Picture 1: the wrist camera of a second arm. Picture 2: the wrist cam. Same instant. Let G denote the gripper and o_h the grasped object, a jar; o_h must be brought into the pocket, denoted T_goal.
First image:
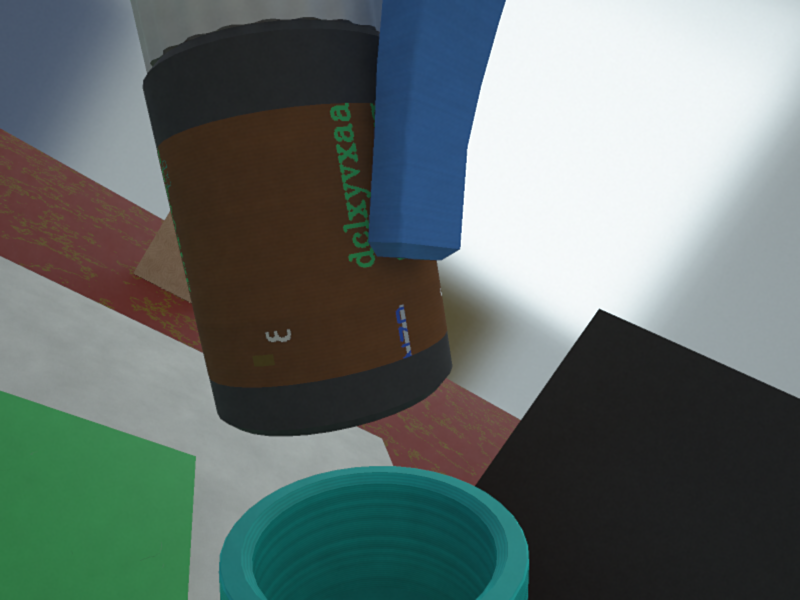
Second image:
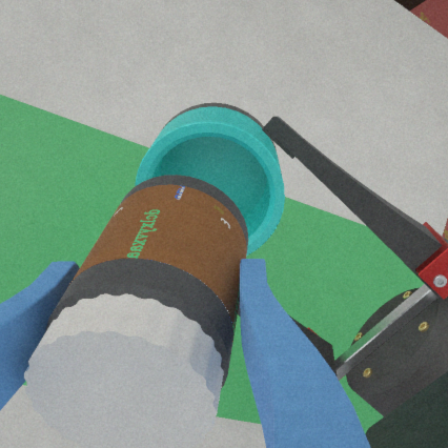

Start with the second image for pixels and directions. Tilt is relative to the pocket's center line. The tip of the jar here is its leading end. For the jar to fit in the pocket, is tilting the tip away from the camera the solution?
Yes
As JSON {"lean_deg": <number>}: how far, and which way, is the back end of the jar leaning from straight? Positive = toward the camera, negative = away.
{"lean_deg": -9}
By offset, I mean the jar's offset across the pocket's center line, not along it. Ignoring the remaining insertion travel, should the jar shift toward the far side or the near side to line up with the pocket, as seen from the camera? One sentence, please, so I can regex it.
It should shift toward the near side.
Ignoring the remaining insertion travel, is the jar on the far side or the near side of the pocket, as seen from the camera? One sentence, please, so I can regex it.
It is on the far side.
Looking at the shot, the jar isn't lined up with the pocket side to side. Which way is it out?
Left
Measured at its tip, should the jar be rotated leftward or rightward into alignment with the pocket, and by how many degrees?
Leftward, 3°
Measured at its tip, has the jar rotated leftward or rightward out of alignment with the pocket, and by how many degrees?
Rightward, 3°
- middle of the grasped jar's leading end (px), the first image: (339, 389)
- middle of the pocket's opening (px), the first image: (375, 532)
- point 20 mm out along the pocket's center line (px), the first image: (374, 437)
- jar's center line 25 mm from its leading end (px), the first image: (315, 266)
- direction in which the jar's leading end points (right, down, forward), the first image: [0.16, 0.97, 0.15]
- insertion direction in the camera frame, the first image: [0.00, 0.99, 0.13]
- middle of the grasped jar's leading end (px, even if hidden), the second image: (182, 233)
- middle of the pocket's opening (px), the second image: (210, 197)
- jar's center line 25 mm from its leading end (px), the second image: (167, 275)
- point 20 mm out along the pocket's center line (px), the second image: (206, 217)
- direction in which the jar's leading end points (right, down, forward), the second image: [0.08, -0.56, 0.82]
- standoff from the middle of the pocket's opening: 28.4 mm
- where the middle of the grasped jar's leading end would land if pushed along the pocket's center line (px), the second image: (190, 204)
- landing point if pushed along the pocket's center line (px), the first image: (341, 521)
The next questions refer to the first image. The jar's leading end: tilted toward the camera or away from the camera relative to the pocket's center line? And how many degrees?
1° away
